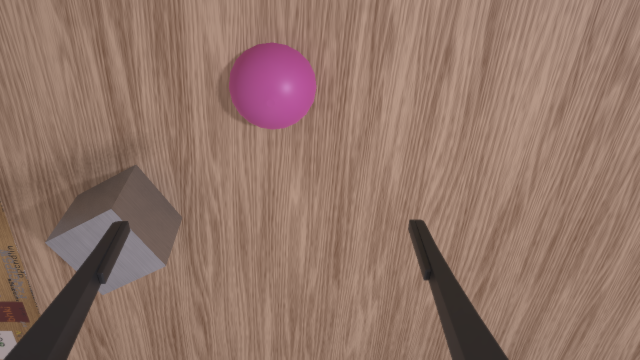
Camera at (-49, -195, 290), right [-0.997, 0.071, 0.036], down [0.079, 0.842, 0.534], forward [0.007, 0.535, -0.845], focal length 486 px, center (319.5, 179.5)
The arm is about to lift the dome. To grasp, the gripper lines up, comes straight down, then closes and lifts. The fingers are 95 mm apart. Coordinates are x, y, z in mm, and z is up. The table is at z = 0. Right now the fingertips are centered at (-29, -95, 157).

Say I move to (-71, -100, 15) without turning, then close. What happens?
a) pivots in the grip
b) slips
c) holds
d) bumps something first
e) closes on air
d

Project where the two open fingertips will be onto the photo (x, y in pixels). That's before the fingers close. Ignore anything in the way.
(271, 61) and (434, 62)

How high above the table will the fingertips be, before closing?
15 mm

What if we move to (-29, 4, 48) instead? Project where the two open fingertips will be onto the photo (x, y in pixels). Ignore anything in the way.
(223, 242) and (372, 241)

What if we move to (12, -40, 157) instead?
(64, 341) and (303, 337)

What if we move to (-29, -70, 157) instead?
(148, 278) and (406, 276)

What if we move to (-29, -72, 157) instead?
(147, 274) and (406, 272)
